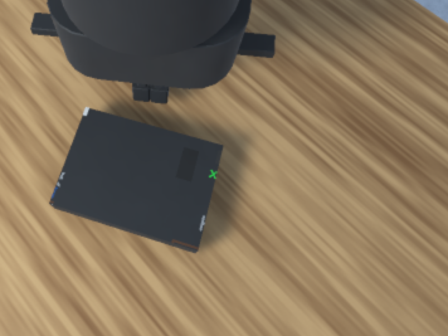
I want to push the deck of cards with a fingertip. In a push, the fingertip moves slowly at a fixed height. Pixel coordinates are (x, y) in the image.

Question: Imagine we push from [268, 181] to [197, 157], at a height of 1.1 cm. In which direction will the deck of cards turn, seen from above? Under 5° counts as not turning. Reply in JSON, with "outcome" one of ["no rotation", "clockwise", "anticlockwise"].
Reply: {"outcome": "anticlockwise"}

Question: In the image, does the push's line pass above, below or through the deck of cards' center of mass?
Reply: Above it
